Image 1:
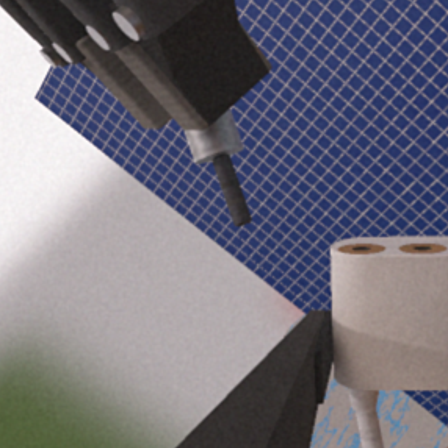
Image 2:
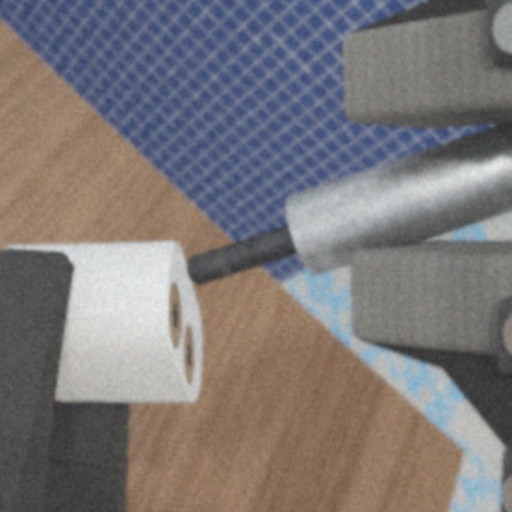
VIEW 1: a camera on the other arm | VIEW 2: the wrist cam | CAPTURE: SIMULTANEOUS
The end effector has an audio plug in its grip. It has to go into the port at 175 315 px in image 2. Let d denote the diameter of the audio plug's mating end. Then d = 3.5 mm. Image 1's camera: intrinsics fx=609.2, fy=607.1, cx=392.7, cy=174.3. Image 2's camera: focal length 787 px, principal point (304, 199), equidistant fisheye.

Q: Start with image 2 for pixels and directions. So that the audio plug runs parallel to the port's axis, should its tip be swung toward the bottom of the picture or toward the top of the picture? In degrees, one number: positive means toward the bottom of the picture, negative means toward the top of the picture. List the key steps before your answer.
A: Tip at (191, 272)
30 mm back along its center line: (438, 190)
If it were straight, that would be at (449, 263)
The difference has a component of 69.0 px toward the top of the picture
At about 8.92 px/mm, that's 69.0 / 8.92 = 7.7 mm
Its back end leans asin(7.7 / 30) = 15° that way, so its tip points toward the bottom of the picture
Answer: -15
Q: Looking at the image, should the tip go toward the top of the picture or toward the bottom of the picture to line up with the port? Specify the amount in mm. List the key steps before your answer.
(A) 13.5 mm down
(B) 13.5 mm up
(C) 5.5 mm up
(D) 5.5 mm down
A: Tip at (191, 272), port at (175, 315)
Gap along the axis ≈ 6.4 mm
Pushed straight in, it lands at (138, 273)
Its miss has a component of 42.2 px toward the top of the picture
Scale that way ≈ 7.62 px/mm
Offset = 42.2 / 7.62 = 5.5 mm
Answer: D
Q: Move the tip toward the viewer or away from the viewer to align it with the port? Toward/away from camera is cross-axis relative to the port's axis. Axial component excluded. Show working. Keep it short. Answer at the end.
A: Image 2: tip at (191, 272), port at (175, 315)
Image 1: tip at (244, 224), port at (361, 248)
Let g be the gap along the axis, d the offset away from image 2's camera, and s the offset downward in image 2
s ≈ -5.5 mm
In image 2 it looks 2.0 mm out along the axis: 0.98 g + 0.19 d = 2.0
In image 1 it looks -22.2 mm across the axis (right is positive): 0.88 d + 0.47 s = -22.2
Solving: g = 6.4 mm, d = -22.3 mm
Answer: Away
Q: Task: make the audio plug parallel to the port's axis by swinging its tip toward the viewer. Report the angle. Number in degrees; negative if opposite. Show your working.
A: If it were straight, the audio plug would be seen about 80° from end-on
It's seen about 68° from end-on
Its back end leans 80 - 68 = 12° toward the viewer, so its tip points away from the viewer
Answer: 12
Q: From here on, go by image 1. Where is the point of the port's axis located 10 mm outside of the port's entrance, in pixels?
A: (360, 199)
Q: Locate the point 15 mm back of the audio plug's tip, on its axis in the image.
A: (218, 150)
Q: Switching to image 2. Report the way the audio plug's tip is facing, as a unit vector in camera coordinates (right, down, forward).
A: [-0.93, 0.31, 0.21]
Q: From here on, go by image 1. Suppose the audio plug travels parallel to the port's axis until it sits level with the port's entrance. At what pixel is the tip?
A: (245, 257)
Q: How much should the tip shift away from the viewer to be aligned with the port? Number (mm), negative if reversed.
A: 3.5
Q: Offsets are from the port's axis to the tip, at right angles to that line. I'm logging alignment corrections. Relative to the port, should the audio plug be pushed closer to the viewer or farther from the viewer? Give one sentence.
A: It should be pushed farther from the viewer.
